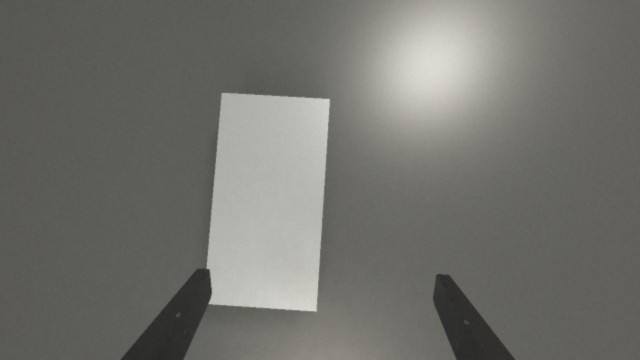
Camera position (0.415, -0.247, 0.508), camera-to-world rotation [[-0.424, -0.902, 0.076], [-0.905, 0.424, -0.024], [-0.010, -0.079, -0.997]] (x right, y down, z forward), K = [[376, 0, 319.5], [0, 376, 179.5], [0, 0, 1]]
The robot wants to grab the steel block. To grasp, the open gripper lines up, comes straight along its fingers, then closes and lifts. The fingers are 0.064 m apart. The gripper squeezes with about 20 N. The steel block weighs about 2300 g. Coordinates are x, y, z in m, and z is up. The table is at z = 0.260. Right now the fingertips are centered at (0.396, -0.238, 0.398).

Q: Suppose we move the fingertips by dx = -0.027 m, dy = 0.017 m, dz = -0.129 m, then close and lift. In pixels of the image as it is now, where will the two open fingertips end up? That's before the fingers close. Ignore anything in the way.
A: (265, 293) and (368, 296)

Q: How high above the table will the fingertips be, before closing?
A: 0.009 m

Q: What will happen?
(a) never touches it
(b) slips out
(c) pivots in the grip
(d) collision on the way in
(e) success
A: d

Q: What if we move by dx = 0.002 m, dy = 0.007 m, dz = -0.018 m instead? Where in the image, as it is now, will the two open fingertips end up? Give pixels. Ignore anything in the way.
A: (205, 275) and (397, 280)

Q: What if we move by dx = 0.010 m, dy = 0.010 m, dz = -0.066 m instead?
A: (224, 244) and (362, 247)

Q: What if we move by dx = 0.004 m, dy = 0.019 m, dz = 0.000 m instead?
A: (145, 295) and (368, 300)
